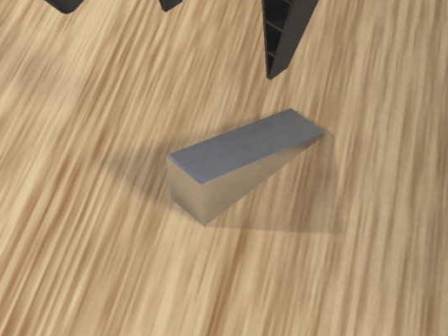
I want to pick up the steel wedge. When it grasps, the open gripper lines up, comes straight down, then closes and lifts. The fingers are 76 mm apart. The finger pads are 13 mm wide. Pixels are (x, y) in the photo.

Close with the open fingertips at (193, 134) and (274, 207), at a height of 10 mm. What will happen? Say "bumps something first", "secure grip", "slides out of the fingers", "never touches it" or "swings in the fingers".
secure grip
